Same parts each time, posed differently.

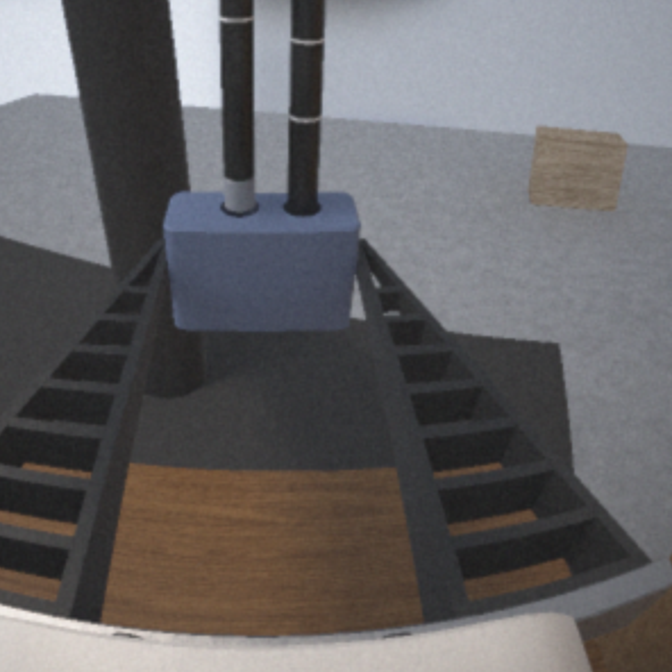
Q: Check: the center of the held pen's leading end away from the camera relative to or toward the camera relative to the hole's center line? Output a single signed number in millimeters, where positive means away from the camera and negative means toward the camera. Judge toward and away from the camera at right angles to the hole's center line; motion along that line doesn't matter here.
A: 0.0

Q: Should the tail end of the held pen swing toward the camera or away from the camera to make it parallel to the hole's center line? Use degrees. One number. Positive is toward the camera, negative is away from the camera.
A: 0

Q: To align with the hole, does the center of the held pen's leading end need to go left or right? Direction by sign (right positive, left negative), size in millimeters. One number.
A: 0.0
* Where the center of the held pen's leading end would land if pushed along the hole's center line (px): (239, 207)
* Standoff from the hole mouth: 0.2 mm

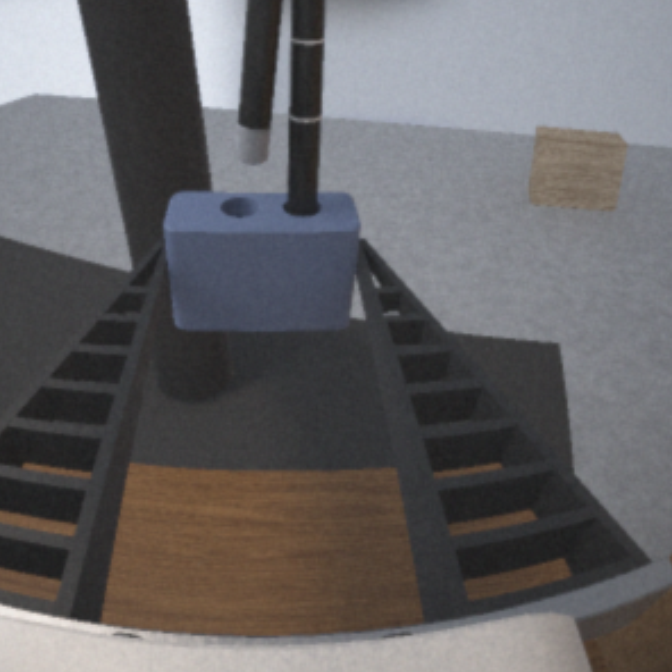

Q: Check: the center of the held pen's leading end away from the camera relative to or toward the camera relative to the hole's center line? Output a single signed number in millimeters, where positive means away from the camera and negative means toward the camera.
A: -3.6

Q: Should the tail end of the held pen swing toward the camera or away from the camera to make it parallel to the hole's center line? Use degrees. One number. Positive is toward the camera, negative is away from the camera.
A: -1

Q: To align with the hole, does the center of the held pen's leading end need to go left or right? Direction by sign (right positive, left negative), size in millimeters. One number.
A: -3.6
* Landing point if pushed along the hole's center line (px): (252, 213)
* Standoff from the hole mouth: 17.7 mm

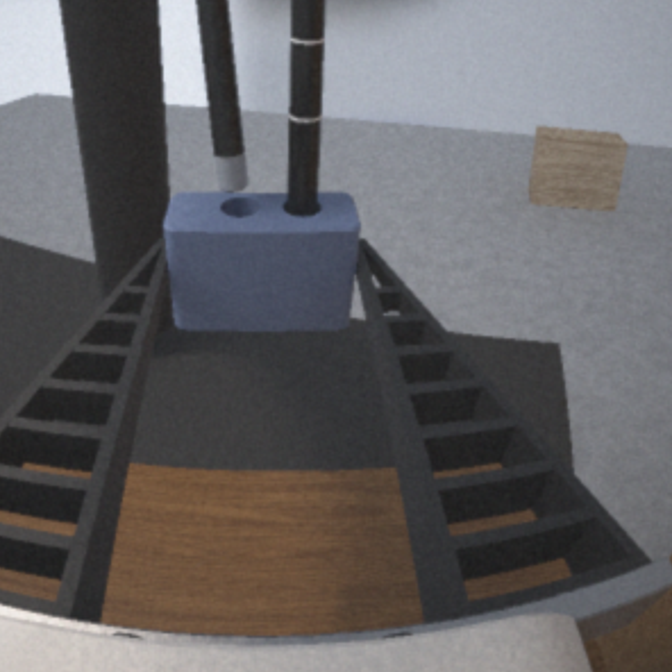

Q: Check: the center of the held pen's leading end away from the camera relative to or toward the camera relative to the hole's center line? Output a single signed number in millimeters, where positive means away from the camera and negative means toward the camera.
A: 1.6

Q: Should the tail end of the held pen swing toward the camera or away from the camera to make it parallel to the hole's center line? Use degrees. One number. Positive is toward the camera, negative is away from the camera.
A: 9

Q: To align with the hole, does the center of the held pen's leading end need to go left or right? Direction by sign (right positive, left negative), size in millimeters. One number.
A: 1.7
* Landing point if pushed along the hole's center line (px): (234, 204)
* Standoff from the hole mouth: 5.7 mm

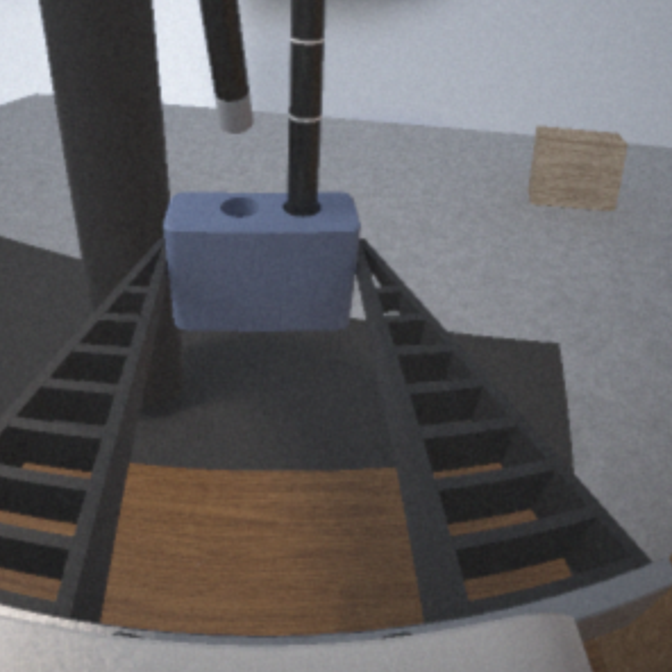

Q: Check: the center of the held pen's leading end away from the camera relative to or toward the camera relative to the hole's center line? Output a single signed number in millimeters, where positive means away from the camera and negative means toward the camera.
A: -5.3

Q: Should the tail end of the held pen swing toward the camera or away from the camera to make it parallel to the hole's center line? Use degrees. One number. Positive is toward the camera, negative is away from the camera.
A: -14

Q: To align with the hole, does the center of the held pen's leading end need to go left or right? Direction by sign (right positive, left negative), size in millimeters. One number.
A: 0.3
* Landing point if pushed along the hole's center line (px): (239, 216)
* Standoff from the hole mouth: 28.7 mm

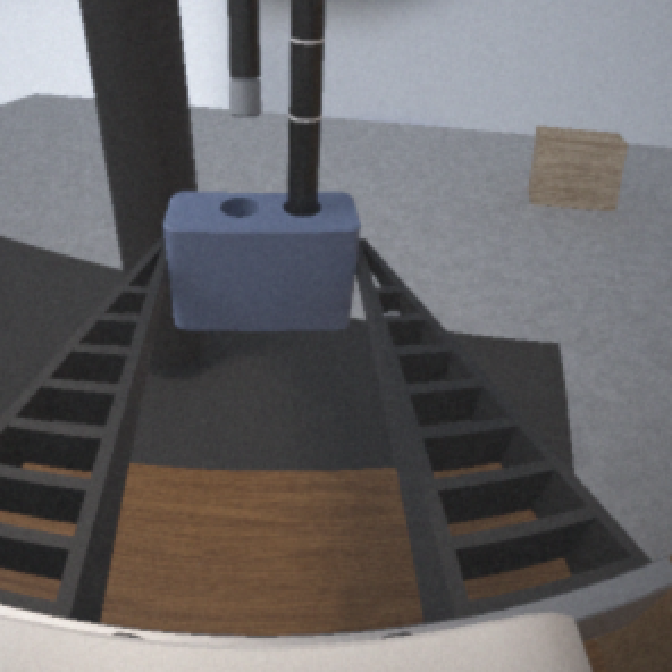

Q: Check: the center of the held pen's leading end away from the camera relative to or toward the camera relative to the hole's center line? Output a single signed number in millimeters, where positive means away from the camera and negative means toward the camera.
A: 5.2

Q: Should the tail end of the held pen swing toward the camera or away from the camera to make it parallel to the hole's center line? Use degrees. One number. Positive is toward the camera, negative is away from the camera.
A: 17

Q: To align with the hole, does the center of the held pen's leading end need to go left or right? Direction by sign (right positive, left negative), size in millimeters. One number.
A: -2.2
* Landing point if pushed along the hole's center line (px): (246, 198)
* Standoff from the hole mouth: 27.1 mm

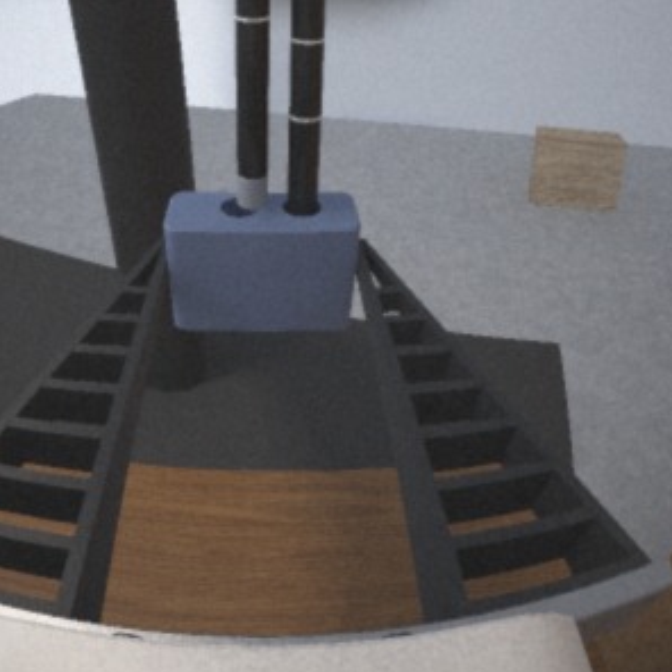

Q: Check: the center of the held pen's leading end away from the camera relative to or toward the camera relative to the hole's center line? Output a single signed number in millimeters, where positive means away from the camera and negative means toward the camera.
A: 1.0

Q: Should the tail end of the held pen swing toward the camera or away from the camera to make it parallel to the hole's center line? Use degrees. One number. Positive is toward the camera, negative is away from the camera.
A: -2

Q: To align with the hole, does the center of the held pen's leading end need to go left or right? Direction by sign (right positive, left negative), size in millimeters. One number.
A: -3.8
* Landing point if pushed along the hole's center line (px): (252, 205)
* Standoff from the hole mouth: 0.4 mm

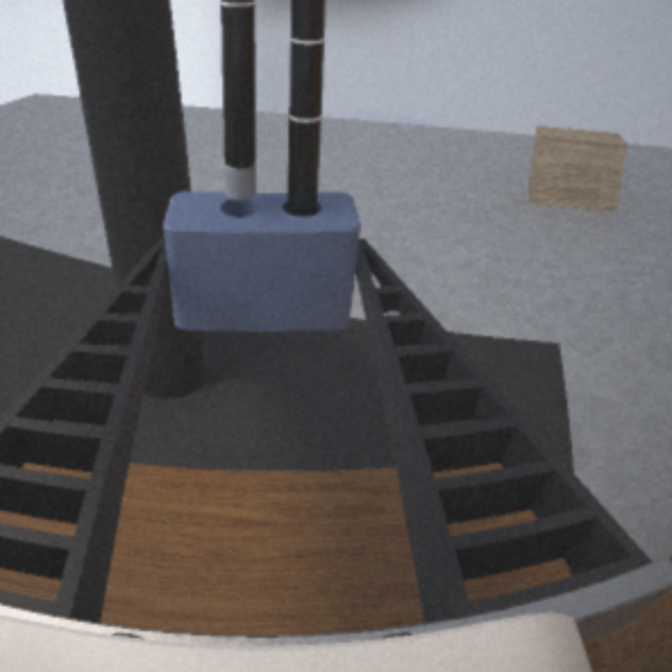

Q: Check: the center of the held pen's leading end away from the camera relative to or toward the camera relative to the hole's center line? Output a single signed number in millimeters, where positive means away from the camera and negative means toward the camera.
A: 0.1

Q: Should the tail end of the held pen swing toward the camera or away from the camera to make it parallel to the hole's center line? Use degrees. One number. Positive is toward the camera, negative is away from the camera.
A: 0

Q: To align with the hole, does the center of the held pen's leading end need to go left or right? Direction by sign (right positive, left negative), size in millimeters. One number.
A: -0.4
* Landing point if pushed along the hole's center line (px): (241, 206)
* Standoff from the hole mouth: 4.2 mm

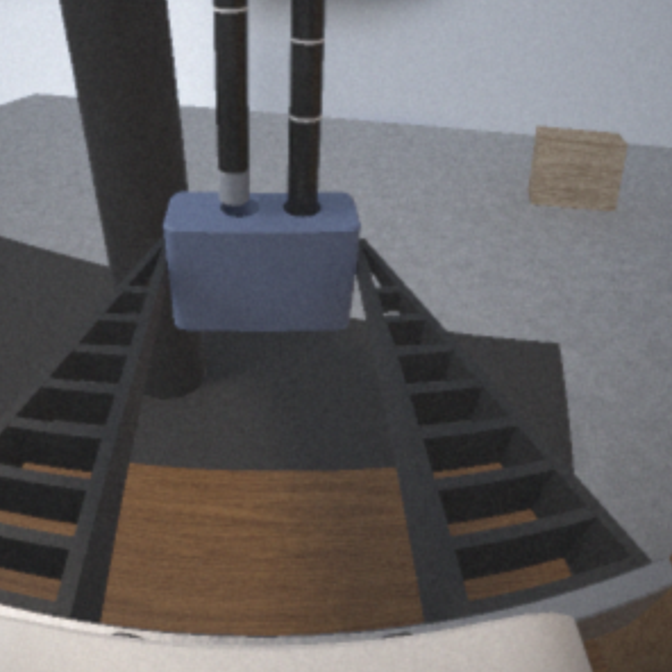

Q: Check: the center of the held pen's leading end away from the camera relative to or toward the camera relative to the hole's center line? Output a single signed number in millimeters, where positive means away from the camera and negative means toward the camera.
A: -0.3

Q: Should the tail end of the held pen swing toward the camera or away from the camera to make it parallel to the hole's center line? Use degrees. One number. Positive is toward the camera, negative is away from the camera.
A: 0

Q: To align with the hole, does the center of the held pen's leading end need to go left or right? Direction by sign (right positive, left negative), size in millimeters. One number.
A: 1.5
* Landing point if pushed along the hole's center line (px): (234, 207)
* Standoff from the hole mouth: 2.7 mm
